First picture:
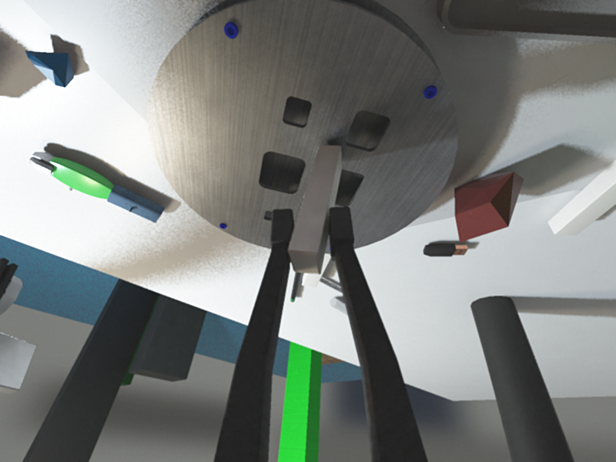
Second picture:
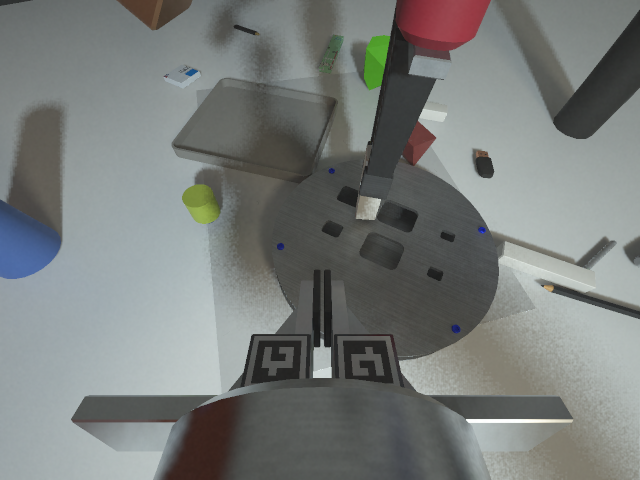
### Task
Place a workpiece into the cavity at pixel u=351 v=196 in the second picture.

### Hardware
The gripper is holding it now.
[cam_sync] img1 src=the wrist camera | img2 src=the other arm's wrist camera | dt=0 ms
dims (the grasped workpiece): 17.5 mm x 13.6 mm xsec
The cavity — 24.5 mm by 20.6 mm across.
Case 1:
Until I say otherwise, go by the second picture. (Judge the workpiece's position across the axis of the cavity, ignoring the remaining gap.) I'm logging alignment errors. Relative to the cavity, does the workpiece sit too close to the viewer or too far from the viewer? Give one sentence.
It sits too close to the viewer.
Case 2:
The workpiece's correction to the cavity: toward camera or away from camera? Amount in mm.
Away from camera, 19 mm.
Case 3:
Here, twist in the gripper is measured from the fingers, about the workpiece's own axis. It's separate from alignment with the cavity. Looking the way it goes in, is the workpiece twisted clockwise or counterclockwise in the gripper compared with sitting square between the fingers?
It's twisted counterclockwise in the gripper.
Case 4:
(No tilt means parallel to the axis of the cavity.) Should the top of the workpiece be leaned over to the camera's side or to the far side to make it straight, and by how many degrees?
To the far side, 7 degrees.
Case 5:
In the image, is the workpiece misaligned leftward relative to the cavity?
No
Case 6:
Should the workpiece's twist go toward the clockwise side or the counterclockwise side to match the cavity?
clockwise
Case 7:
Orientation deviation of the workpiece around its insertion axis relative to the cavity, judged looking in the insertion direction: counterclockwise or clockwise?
counterclockwise
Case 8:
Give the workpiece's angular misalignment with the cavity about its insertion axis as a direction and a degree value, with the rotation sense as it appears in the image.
anticlockwise 22 deg
